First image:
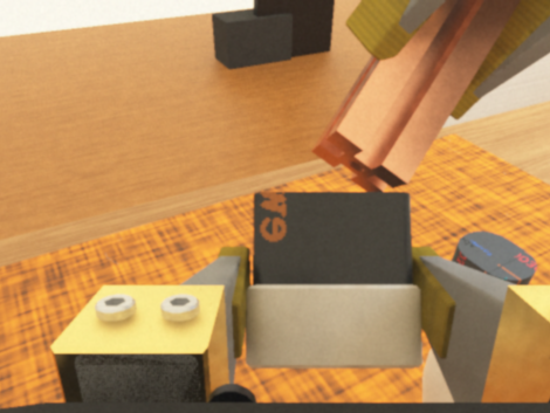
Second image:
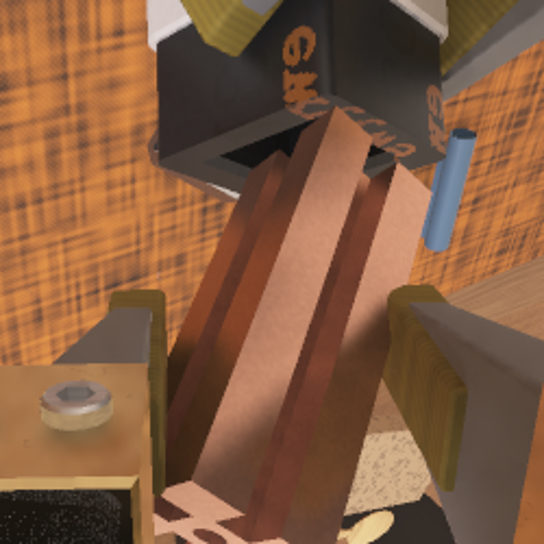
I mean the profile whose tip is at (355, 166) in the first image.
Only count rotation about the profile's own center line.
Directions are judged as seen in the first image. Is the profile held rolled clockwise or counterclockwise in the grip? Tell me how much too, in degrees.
counterclockwise, 35°
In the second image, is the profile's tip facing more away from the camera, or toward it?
away
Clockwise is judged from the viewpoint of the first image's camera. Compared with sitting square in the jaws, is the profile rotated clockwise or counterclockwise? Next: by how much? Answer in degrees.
counterclockwise, 35°
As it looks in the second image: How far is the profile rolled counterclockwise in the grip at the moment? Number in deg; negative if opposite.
-35
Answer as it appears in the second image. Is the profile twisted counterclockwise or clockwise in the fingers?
clockwise
